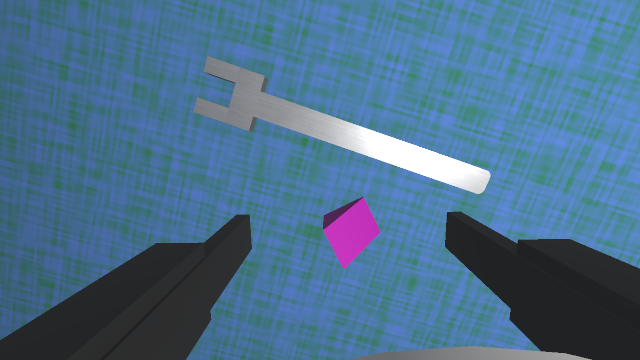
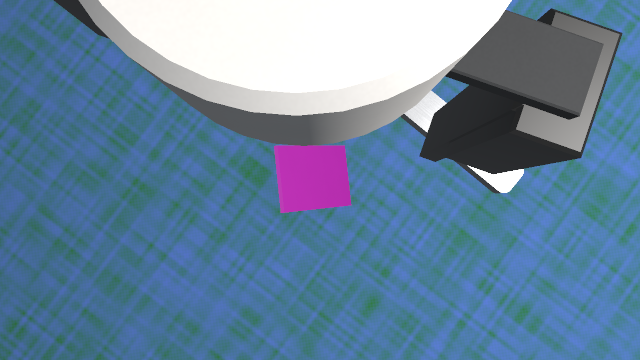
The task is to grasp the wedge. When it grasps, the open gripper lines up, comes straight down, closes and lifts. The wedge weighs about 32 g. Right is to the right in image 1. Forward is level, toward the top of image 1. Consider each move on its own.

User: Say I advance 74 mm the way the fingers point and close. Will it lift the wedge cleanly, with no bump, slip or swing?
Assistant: No.

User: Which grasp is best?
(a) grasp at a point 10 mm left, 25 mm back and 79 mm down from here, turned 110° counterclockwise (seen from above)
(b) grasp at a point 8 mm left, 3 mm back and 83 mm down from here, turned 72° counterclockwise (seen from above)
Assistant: (a)

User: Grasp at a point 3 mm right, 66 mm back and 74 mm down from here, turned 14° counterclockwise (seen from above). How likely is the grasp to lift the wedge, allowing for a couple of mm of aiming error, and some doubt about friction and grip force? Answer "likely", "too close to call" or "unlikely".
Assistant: unlikely

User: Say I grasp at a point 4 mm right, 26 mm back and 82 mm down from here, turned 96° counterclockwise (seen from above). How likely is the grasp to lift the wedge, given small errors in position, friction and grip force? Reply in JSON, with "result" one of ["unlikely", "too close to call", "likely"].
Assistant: {"result": "likely"}

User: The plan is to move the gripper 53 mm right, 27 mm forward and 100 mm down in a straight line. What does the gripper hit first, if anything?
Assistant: The wrench
